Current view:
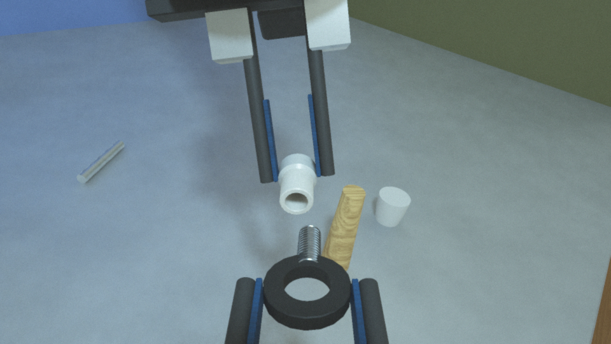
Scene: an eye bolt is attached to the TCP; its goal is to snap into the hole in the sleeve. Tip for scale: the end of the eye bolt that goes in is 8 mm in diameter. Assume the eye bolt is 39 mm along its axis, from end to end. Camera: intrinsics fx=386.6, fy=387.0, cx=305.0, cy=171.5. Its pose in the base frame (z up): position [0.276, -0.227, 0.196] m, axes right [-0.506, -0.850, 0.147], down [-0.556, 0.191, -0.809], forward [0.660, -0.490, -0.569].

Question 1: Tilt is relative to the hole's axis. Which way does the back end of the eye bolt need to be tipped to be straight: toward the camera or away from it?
The back end needs to be tipped away from the camera.

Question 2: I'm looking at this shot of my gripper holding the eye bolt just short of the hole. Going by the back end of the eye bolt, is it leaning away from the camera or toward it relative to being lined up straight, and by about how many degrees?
Toward the camera, 7°

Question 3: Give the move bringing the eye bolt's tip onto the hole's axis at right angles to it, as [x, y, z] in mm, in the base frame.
[2.6, 4.4, -1.0]

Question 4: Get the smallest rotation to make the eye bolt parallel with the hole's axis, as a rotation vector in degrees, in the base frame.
[-3, -6, 3]

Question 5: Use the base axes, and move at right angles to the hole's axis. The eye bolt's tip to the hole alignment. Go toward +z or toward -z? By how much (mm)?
-z, 1 mm

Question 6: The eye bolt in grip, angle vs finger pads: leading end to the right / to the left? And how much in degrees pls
right, 2°

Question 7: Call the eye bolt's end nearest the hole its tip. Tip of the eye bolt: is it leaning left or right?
Right.

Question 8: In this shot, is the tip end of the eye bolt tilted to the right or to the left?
It's tilted to the right.
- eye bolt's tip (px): [309, 233]
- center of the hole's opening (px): [296, 202]
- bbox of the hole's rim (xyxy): [285, 193, 307, 211]
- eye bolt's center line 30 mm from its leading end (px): [306, 298]
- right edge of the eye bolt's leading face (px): [320, 234]
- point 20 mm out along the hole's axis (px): [294, 239]
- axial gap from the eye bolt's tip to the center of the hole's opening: 18 mm
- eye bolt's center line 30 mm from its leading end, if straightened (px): [310, 307]
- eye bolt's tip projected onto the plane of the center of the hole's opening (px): [309, 201]
